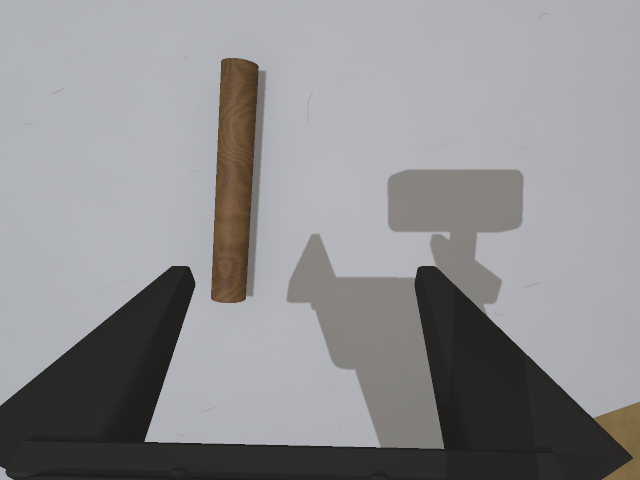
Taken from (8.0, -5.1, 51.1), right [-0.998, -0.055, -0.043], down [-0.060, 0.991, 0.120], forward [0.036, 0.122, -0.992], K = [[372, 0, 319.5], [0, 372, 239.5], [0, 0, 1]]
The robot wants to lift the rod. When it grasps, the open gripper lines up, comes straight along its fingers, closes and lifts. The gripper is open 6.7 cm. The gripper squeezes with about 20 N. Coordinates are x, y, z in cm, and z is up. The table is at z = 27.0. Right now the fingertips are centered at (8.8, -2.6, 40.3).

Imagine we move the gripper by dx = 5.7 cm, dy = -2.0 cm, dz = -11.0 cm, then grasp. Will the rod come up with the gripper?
No

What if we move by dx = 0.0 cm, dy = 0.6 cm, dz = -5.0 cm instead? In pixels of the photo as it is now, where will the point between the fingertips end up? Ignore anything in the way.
(312, 264)

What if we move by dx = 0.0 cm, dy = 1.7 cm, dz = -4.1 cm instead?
(309, 293)

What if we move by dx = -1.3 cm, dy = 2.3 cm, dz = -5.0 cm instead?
(339, 304)

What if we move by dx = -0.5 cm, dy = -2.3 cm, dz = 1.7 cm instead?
(322, 199)

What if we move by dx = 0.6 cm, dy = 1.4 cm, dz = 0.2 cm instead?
(278, 321)

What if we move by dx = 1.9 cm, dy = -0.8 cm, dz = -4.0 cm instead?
(265, 232)

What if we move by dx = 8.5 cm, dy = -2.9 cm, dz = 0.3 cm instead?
(15, 161)
